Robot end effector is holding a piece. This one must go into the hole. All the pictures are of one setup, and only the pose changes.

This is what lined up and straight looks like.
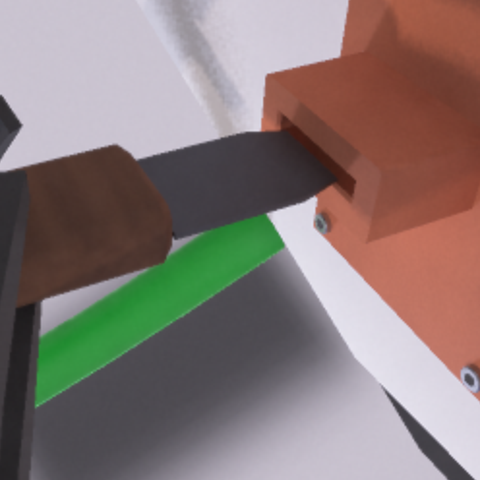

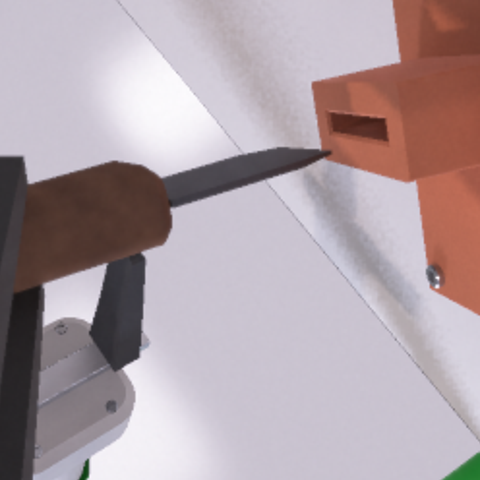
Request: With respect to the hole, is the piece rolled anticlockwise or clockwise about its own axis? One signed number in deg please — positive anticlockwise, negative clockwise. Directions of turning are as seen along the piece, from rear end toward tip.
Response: 0

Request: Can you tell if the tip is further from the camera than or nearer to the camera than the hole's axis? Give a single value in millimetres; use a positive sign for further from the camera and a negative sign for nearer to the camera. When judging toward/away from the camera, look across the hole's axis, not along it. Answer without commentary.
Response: 5.6

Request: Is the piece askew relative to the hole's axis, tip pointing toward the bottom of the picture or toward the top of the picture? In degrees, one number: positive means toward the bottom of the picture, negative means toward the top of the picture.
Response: -3

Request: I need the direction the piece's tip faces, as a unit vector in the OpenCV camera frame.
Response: [0.91, -0.28, 0.31]

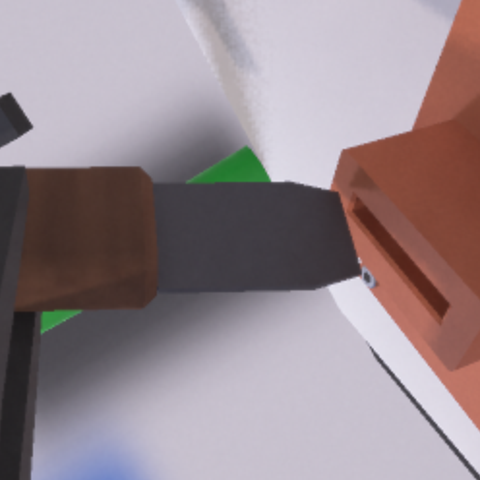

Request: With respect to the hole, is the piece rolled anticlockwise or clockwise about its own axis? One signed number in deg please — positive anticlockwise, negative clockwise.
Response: -3

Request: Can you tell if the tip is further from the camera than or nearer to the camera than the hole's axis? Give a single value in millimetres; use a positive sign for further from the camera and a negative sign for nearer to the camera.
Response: 4.1

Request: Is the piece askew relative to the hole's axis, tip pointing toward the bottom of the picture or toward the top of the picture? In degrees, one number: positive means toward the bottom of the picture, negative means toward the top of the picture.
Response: 16

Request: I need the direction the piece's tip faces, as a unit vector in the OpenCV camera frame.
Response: [1.00, -0.02, 0.05]

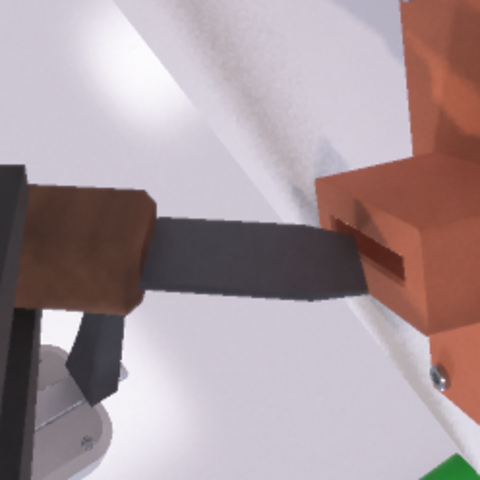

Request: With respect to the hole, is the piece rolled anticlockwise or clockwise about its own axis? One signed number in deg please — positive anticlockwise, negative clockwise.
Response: -10

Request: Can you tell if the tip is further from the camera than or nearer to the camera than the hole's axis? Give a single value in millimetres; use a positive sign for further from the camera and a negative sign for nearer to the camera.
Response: -4.7

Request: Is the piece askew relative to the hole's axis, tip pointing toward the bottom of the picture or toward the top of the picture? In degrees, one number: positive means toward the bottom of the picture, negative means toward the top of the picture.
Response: 17

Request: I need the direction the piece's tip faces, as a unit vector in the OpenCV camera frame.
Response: [0.99, 0.05, -0.13]

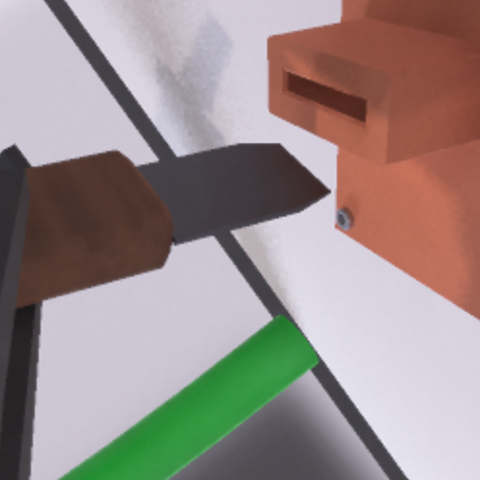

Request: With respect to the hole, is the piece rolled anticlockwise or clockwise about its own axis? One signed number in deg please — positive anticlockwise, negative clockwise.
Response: -13

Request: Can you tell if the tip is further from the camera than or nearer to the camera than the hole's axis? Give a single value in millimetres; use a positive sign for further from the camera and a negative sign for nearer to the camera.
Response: 5.6

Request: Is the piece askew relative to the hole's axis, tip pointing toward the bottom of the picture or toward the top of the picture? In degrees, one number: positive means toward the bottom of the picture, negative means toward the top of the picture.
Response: 1

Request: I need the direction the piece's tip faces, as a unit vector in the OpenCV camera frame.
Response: [0.91, -0.22, 0.34]

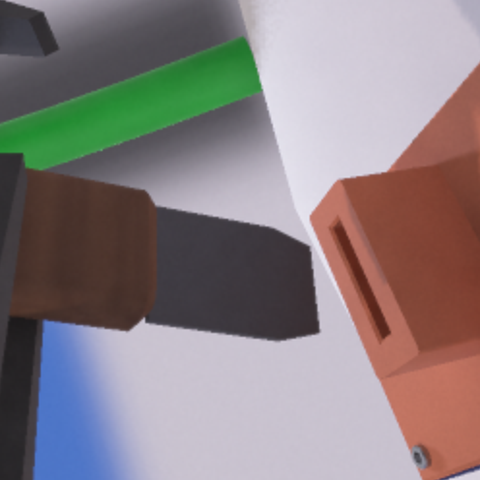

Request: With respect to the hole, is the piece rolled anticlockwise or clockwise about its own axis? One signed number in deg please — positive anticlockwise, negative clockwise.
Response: -2

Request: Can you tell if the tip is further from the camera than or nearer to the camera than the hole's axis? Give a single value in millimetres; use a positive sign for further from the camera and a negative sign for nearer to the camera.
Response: -4.4

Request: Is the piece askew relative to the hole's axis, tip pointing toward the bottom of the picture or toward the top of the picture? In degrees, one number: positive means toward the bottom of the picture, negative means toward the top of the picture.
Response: 18

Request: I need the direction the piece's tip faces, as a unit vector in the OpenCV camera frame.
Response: [0.95, 0.17, 0.28]

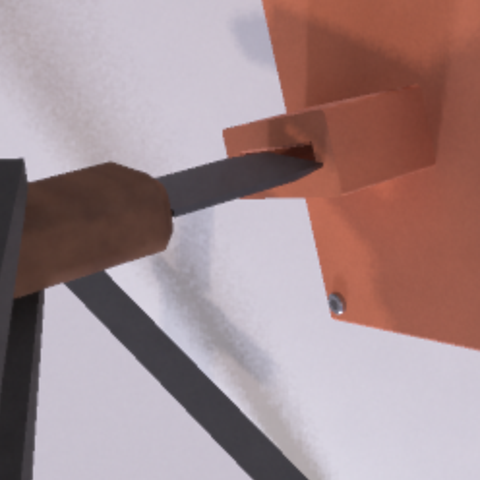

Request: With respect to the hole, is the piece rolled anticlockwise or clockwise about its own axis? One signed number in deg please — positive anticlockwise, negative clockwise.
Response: -11

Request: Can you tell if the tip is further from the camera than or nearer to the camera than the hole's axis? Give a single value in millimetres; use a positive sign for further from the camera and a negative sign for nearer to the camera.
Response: -6.5

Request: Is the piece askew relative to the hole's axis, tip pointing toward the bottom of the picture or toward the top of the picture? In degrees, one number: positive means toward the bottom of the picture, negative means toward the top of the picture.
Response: 0

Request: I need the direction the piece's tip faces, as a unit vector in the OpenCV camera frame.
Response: [0.89, -0.26, 0.38]

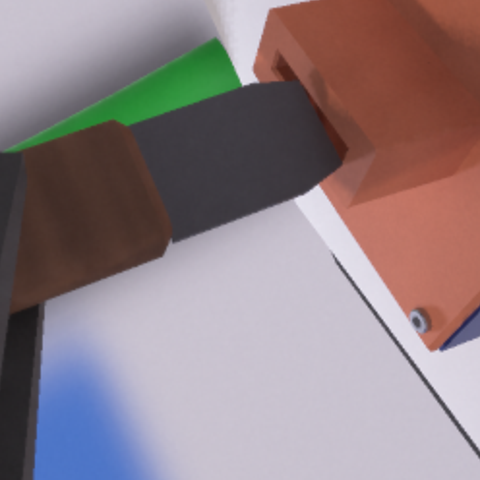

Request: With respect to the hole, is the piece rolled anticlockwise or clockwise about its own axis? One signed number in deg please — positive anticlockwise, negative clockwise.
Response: -14

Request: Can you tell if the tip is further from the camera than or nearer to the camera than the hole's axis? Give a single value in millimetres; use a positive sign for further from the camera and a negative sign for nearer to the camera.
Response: -3.8

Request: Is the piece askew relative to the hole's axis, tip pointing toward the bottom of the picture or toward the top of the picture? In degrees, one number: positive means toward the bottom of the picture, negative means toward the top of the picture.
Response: -5

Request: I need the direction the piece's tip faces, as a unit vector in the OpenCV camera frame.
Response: [0.93, -0.34, 0.17]
